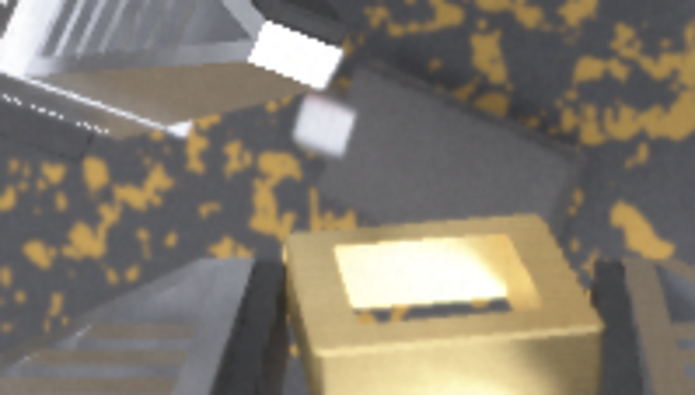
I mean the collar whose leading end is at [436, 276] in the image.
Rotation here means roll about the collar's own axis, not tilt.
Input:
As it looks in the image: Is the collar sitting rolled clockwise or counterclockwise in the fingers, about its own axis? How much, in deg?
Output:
Counterclockwise, 11°

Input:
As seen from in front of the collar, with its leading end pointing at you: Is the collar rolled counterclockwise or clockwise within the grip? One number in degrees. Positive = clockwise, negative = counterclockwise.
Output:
-11
